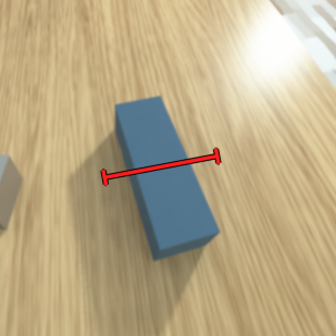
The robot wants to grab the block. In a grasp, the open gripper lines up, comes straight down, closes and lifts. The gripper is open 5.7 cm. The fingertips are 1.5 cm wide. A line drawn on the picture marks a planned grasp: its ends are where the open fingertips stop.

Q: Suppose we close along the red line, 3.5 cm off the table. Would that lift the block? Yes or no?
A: No
